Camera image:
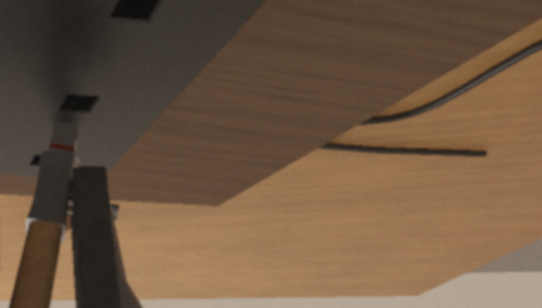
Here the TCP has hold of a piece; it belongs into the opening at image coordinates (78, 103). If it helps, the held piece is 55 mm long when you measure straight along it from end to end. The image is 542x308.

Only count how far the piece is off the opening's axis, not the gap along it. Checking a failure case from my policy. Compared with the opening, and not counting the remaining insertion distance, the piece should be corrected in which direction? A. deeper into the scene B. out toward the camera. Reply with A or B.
B
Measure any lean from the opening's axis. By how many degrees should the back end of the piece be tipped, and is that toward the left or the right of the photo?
10°, toward the right.
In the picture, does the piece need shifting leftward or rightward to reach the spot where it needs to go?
It needs shifting rightward.
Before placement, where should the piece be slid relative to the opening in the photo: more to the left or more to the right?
It should be slid more to the right.
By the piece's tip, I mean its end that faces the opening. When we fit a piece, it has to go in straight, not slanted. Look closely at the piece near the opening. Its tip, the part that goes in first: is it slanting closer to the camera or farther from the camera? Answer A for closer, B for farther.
B
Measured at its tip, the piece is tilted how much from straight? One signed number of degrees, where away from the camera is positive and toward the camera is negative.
+11°
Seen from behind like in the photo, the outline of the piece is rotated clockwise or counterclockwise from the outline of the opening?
counterclockwise
